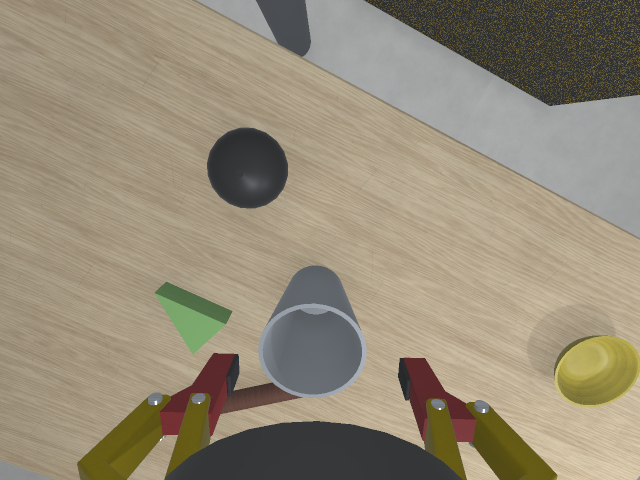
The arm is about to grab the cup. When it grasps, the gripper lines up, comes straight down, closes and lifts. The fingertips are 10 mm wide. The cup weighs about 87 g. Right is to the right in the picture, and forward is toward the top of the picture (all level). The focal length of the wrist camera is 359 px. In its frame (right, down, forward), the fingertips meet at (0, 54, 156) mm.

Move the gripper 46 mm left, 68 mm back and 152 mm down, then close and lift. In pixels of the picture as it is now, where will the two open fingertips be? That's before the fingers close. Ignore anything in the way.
(231, 324) and (308, 326)

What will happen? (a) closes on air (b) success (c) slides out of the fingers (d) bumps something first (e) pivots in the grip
b
